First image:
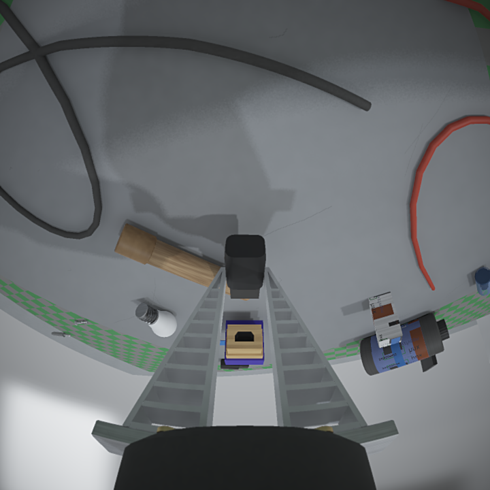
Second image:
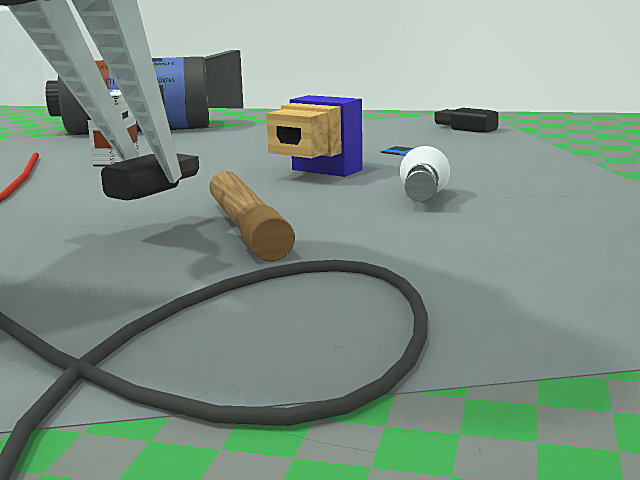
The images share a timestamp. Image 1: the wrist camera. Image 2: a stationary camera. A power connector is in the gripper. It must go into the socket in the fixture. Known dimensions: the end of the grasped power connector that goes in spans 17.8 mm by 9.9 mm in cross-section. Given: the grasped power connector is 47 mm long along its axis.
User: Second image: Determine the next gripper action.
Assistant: It's lined up and straight, so guide it straight in.
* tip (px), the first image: (244, 292)
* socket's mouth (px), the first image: (244, 336)
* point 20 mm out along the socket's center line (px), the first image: (244, 329)
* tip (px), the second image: (186, 164)
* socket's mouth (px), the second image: (288, 135)
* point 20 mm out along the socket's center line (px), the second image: (267, 141)
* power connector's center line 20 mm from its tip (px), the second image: (158, 172)
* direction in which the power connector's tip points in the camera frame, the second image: [0.57, -0.27, 0.78]
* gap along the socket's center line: 8.68 cm
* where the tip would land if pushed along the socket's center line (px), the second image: (288, 135)
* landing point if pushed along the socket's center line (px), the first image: (244, 336)

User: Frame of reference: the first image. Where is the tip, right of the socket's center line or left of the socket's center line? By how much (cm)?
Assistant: 0.00 cm
